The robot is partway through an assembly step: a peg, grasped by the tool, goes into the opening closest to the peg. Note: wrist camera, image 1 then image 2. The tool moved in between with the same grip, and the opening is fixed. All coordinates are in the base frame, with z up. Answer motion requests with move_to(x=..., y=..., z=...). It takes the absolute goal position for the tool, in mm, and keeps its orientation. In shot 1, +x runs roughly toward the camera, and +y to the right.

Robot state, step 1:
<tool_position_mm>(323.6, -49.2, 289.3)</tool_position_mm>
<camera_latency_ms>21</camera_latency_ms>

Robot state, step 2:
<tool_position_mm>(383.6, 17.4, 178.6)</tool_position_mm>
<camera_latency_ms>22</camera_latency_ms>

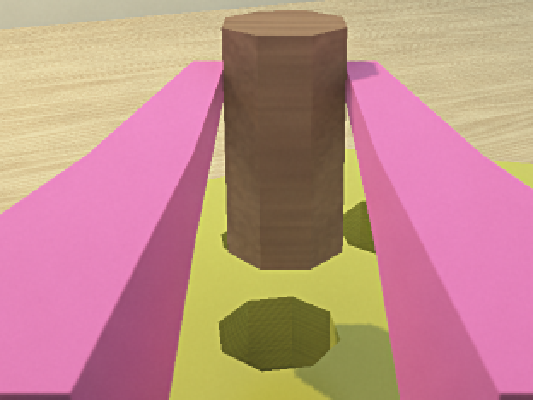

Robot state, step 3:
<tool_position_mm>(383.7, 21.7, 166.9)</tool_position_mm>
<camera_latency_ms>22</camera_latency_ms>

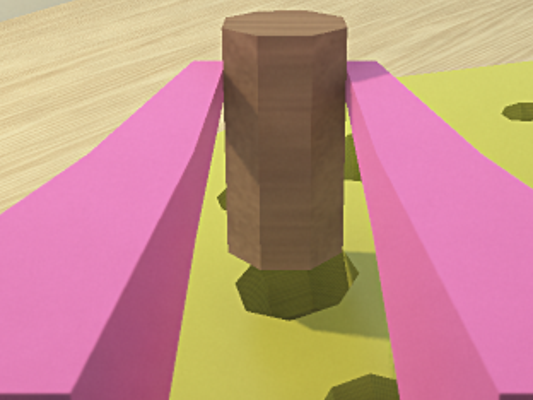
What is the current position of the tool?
(383.7, 21.7, 166.9)
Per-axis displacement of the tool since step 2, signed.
(0.1, 4.3, -11.7)
